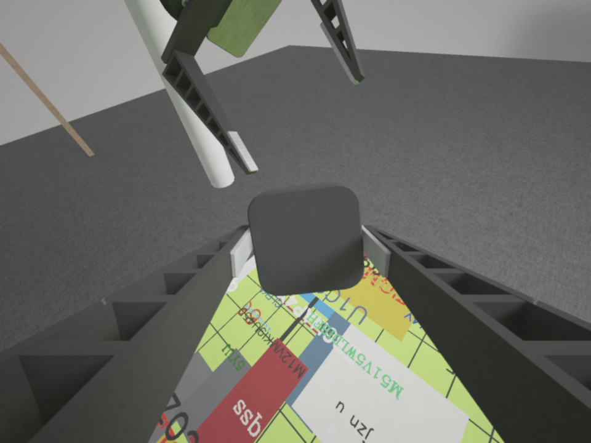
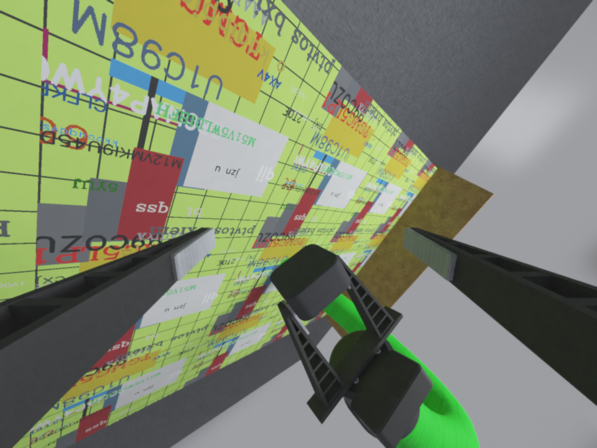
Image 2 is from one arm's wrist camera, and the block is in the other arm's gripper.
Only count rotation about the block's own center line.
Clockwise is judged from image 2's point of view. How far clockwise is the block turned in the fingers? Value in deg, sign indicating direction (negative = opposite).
7.0

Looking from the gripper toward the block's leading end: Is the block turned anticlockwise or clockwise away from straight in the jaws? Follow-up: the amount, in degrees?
Anticlockwise, 7.0 deg

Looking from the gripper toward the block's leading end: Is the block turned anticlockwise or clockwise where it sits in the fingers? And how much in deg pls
Anticlockwise, 7.0 deg
